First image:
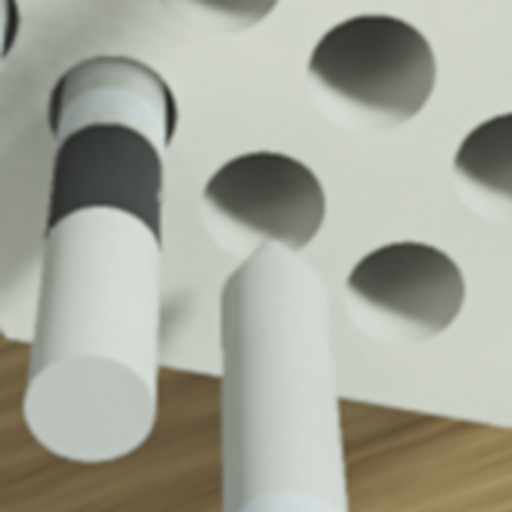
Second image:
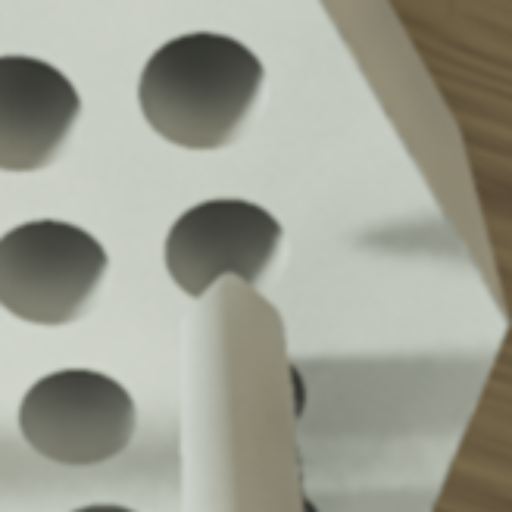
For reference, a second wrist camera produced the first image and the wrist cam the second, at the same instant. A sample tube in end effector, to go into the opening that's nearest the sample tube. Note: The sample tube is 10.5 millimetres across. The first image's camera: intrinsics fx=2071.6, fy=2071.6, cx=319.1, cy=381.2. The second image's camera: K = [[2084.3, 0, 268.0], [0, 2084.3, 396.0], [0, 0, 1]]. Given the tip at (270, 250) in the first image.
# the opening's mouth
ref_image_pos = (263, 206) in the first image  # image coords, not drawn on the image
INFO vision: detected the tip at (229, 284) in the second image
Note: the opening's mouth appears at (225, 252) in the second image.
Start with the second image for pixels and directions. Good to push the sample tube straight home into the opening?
Yes. It's lined up and straight, so slide it straight in.
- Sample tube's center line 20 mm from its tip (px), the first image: (276, 360)
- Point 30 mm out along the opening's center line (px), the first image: (271, 367)
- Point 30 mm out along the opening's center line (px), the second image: (235, 416)
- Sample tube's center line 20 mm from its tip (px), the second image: (236, 395)
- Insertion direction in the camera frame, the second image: [-0.05, -0.57, 0.82]
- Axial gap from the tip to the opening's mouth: 7.8 mm
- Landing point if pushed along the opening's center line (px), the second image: (227, 245)
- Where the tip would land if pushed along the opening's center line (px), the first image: (268, 212)
